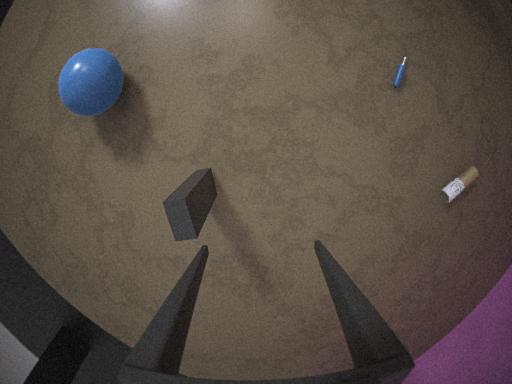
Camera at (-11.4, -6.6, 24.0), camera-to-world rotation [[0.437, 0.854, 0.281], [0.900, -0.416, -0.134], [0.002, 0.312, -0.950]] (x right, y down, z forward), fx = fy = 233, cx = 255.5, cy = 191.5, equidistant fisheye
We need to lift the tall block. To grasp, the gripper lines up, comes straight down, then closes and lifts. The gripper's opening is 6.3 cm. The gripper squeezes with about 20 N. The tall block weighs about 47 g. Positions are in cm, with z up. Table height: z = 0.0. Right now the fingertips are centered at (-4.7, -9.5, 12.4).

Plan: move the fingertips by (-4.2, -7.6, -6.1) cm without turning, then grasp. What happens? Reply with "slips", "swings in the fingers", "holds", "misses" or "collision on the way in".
collision on the way in

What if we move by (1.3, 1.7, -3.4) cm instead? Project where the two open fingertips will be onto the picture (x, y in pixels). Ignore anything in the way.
(245, 229) and (330, 224)

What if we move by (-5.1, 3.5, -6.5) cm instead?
(230, 134) and (311, 131)
